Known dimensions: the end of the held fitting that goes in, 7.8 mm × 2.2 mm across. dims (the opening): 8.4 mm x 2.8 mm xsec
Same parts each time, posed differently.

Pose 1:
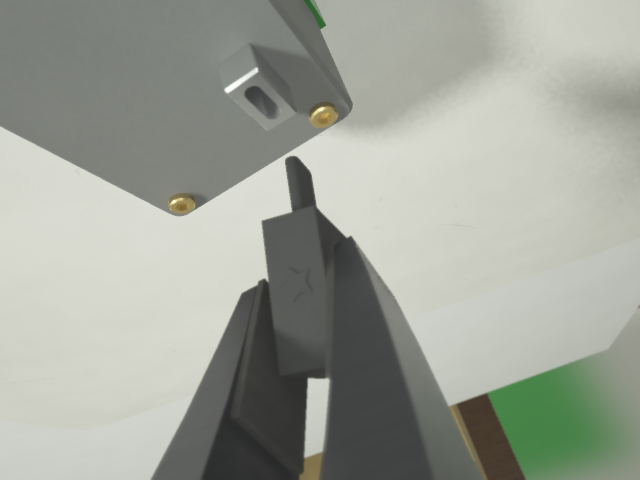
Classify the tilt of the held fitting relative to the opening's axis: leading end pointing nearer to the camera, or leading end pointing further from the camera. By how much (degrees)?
9° nearer
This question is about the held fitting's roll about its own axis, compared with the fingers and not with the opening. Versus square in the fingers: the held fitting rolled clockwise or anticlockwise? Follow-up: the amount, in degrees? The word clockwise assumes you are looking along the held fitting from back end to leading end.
7° clockwise
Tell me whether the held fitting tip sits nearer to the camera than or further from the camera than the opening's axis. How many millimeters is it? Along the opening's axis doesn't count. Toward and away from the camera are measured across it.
6.4 mm further
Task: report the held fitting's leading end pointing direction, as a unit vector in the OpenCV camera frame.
[-0.15, -0.92, 0.36]

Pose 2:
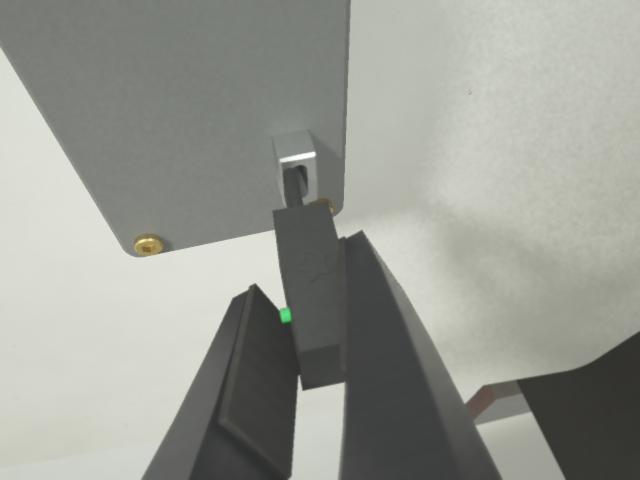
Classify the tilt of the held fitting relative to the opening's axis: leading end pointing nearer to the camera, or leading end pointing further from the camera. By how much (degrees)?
3° nearer
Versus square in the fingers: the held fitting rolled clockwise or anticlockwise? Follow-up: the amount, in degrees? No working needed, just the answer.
30° clockwise
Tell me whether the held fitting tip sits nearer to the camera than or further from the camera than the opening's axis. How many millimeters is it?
1.6 mm nearer
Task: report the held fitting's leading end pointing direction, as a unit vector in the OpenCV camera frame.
[-0.20, -0.82, 0.54]

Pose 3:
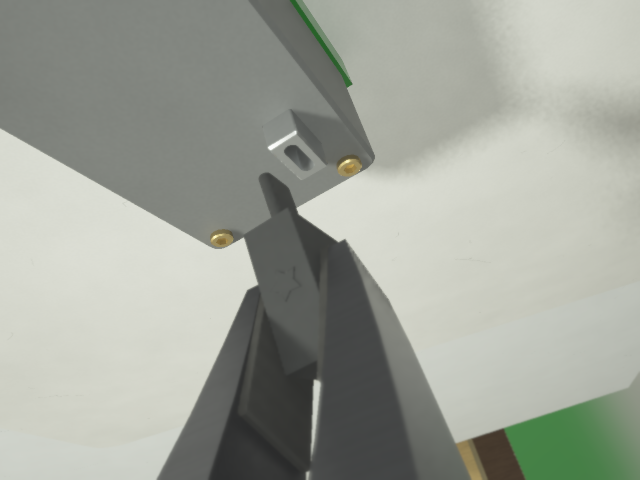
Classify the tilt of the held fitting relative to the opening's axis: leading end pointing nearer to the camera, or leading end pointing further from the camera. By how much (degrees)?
4° nearer
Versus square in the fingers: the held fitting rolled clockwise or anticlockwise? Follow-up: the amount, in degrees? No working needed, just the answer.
0°
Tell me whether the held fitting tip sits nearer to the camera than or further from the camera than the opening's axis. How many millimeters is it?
5.5 mm nearer
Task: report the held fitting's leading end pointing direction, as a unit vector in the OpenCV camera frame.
[-0.32, -0.82, 0.48]

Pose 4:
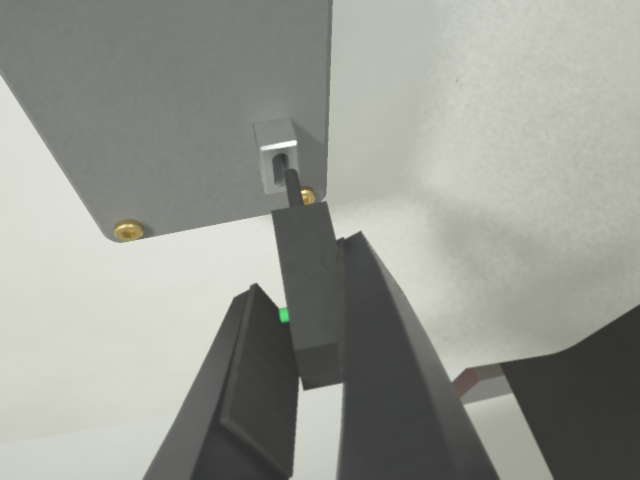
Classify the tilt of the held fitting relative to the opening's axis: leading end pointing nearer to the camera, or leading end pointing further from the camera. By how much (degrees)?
1° further
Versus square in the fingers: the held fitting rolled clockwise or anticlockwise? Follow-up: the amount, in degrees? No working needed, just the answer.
27° clockwise
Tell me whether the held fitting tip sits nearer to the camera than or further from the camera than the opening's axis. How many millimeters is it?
0.7 mm further
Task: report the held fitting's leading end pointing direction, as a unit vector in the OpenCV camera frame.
[-0.18, -0.81, 0.56]

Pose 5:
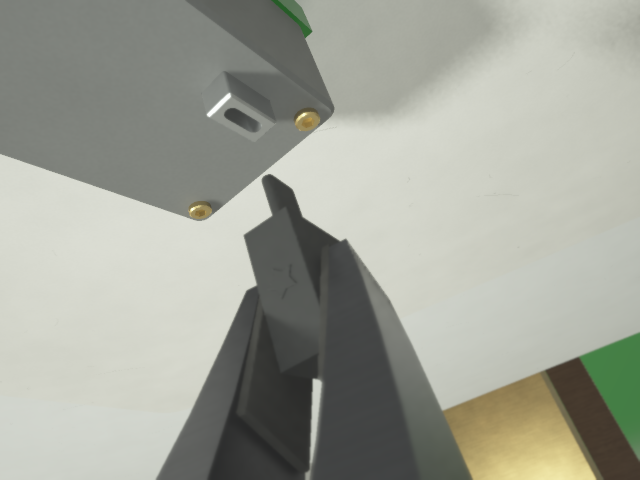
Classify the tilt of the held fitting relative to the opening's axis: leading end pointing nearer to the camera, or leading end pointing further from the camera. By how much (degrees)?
1° further
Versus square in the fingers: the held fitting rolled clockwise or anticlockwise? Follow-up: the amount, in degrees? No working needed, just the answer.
3° anticlockwise
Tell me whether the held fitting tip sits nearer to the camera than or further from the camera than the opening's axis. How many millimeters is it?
1.0 mm further
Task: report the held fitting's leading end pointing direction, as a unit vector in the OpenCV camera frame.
[-0.29, -0.80, 0.52]

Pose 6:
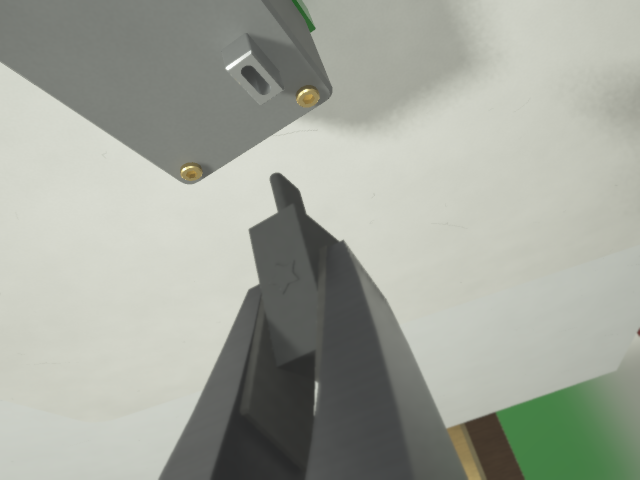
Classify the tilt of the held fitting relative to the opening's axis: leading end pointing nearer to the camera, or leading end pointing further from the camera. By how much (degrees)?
0°
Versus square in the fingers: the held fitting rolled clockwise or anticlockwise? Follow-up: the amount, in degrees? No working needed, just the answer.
0°
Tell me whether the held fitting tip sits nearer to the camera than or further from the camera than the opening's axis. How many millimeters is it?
0.0 mm
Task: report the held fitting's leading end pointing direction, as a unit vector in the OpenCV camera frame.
[-0.24, -0.80, 0.55]

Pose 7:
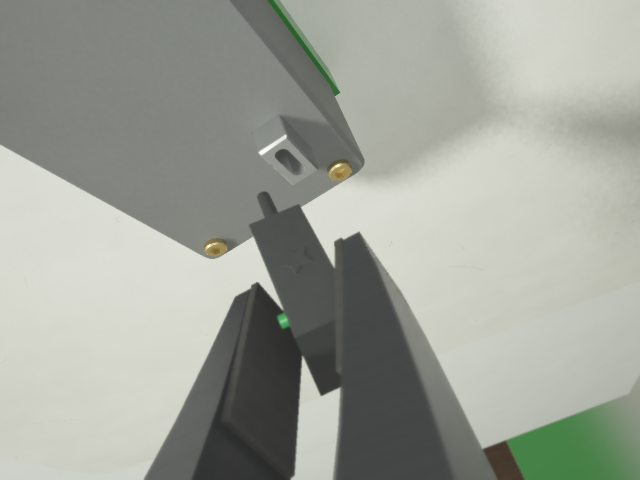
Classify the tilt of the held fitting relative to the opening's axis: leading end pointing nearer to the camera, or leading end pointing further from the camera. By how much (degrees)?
9° further
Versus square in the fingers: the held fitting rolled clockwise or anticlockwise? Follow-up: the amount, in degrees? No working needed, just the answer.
21° clockwise
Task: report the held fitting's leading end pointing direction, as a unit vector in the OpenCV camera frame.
[-0.35, -0.64, 0.68]

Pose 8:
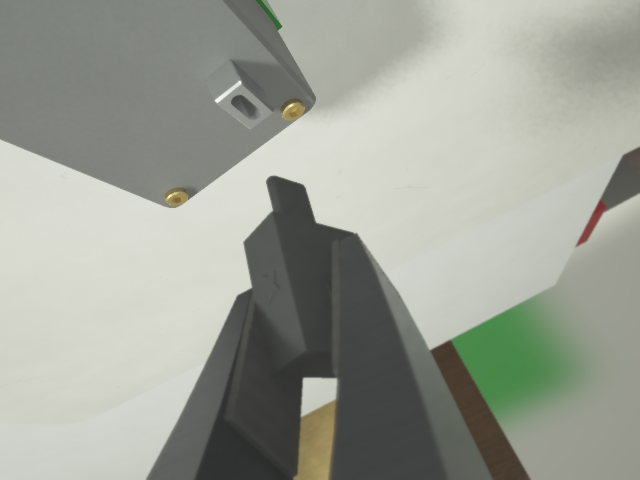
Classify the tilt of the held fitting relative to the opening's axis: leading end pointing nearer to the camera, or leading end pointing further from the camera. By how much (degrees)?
9° further
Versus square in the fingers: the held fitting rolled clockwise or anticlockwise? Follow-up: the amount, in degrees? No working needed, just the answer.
22° anticlockwise
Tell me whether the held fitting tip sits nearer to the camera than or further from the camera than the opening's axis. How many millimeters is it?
2.2 mm nearer
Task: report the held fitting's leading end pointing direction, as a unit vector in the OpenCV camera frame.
[-0.24, -0.80, 0.55]
